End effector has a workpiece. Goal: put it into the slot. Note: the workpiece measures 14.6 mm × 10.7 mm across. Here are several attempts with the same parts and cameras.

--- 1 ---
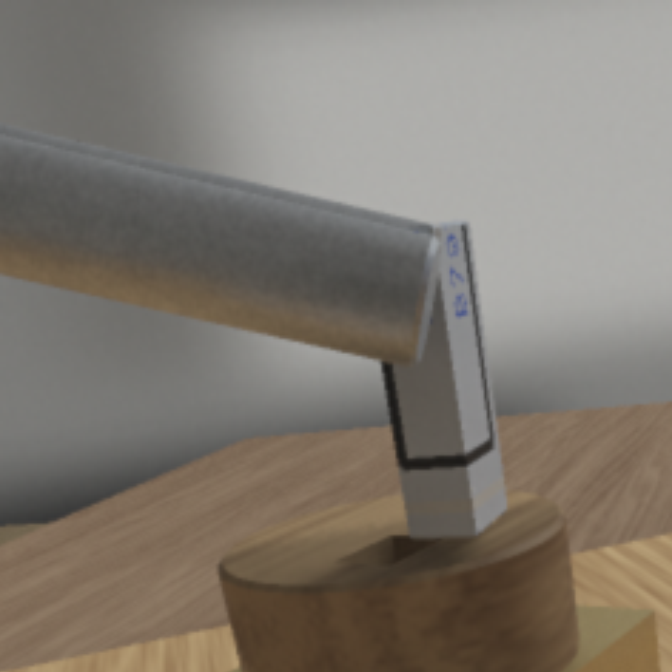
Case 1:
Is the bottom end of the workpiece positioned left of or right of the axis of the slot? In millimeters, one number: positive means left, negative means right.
-11
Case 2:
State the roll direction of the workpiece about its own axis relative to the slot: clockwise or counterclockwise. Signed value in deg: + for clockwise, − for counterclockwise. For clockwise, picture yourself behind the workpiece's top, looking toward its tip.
-14
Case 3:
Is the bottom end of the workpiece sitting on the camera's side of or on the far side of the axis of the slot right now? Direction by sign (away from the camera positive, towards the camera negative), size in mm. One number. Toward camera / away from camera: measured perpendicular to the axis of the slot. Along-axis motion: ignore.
-5
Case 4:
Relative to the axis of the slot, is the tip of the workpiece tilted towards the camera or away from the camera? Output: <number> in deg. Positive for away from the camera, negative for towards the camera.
0
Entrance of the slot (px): (391, 549)

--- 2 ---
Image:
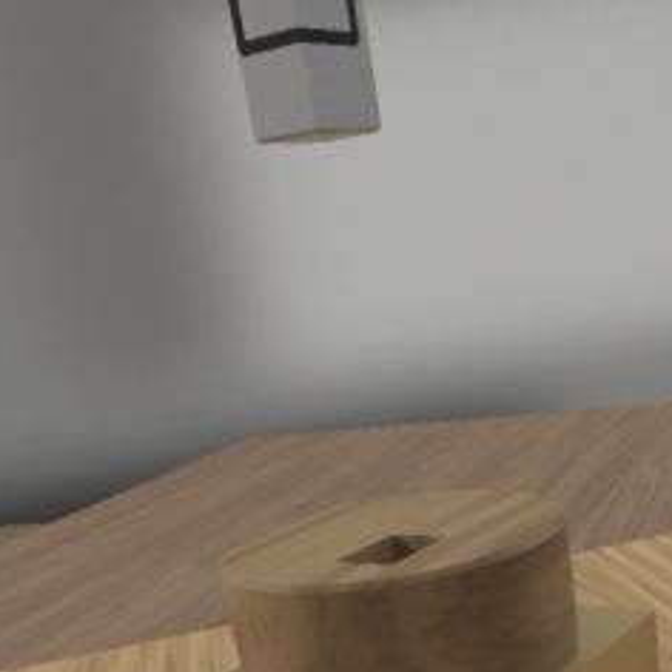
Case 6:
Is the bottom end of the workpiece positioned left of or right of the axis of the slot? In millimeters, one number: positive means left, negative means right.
0
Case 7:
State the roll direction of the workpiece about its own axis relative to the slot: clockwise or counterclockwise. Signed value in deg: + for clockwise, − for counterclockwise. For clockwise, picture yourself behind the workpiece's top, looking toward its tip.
0
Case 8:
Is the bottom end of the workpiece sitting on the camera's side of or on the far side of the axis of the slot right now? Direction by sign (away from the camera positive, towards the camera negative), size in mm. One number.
0
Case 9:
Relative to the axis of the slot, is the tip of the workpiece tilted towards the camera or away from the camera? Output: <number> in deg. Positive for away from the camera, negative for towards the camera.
0
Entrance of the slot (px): (391, 549)

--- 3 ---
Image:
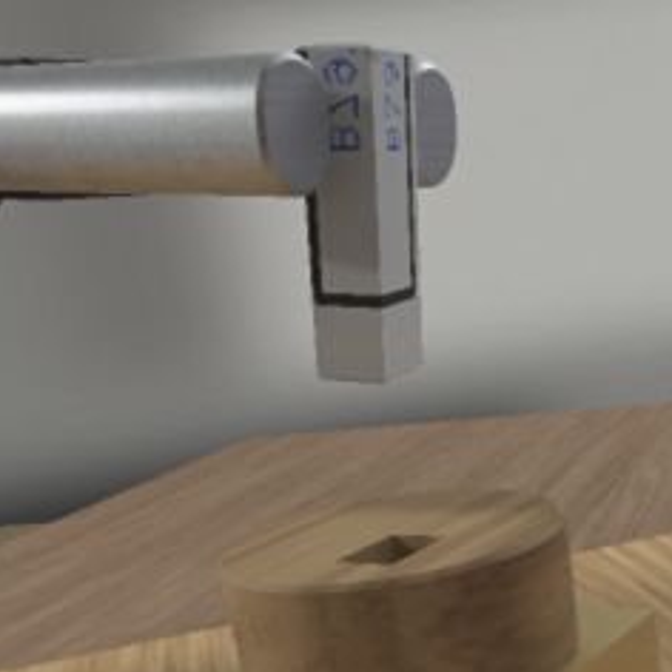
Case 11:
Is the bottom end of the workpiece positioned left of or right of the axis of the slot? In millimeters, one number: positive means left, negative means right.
-2
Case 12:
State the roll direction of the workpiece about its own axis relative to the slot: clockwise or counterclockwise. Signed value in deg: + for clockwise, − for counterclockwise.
-14
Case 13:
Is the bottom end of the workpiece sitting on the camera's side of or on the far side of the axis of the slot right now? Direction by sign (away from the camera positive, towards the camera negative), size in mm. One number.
2
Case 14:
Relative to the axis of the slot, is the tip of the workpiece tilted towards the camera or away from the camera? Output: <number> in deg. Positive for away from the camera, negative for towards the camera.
5
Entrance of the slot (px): (391, 549)

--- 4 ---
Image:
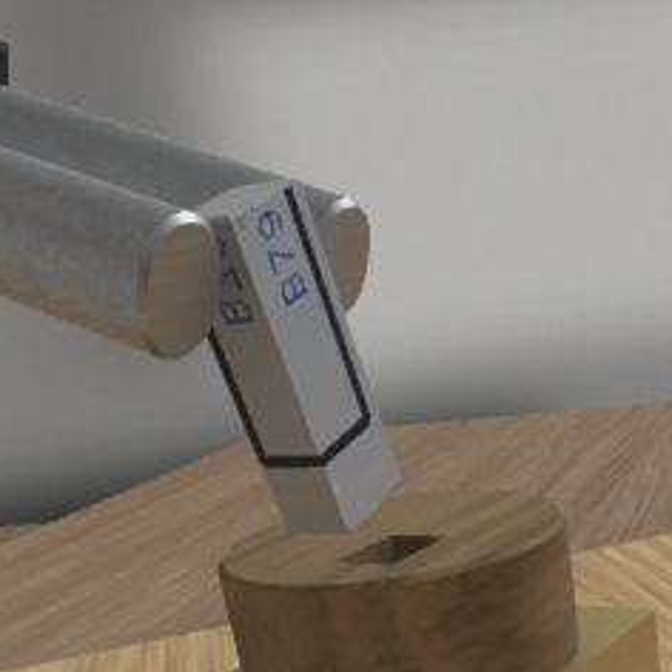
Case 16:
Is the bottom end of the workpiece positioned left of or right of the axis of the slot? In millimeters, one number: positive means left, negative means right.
5
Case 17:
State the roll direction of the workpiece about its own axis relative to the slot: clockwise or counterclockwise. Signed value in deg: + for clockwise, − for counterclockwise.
-3
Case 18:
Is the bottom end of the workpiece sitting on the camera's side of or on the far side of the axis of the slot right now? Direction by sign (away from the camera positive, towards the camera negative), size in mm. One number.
-14
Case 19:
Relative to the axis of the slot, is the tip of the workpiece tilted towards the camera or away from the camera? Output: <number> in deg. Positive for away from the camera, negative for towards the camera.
12
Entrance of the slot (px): (391, 549)
